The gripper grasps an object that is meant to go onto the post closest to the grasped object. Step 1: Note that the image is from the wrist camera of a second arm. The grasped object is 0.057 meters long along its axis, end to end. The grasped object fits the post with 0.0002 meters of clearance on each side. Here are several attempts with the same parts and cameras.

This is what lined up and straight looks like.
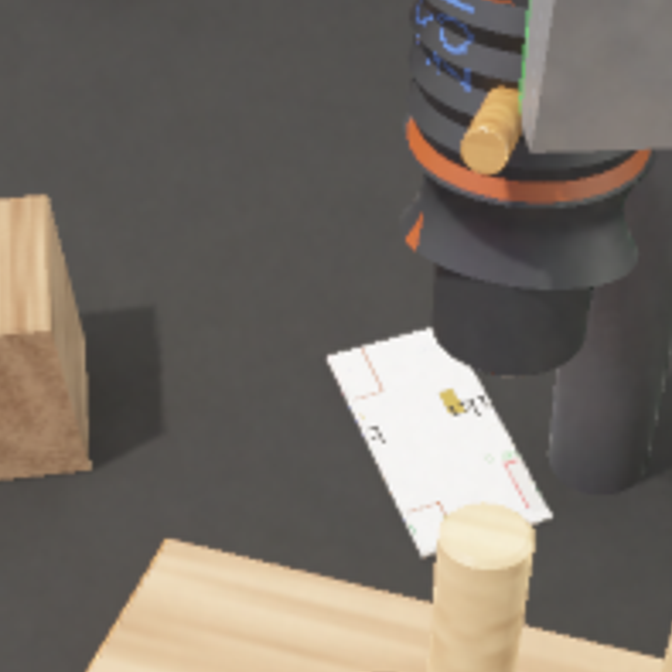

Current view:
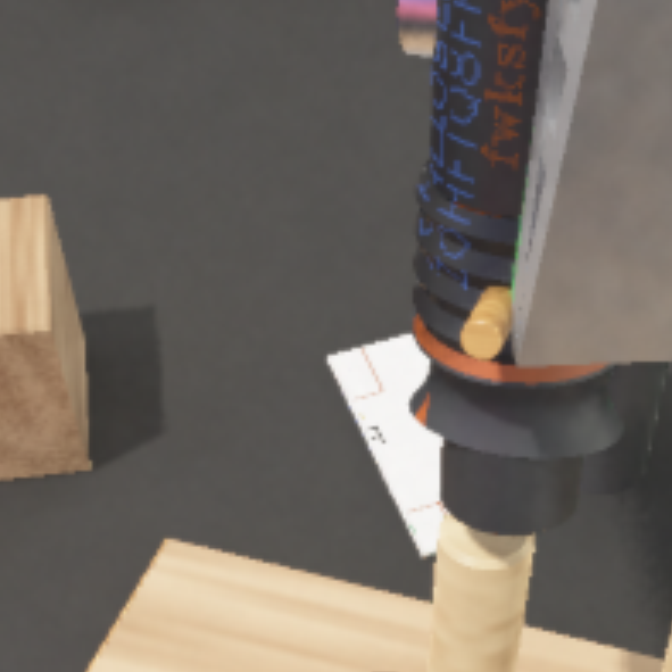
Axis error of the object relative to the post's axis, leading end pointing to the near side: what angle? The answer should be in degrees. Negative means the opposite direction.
6.6

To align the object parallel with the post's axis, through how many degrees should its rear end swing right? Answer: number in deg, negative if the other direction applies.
2.0
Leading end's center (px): (508, 496)

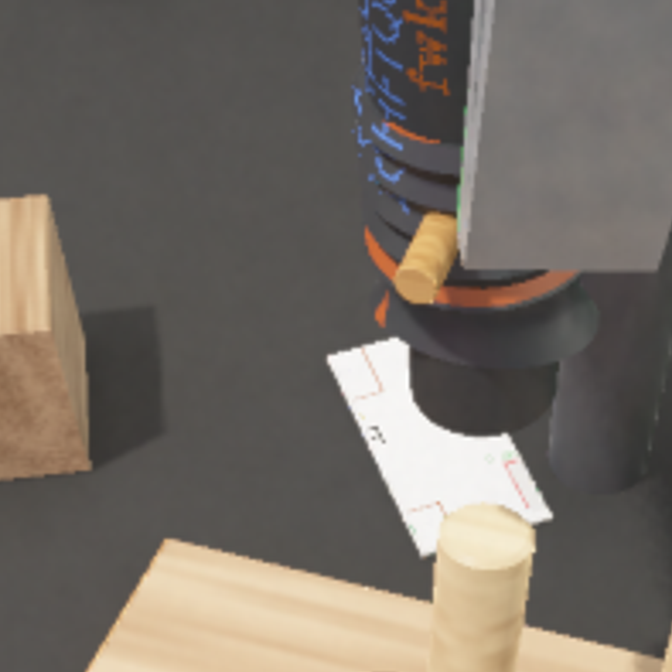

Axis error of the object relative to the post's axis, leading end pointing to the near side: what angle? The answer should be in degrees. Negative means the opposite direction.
-8.6

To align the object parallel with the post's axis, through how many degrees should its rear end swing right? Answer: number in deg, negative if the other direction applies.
4.1
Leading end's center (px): (483, 383)
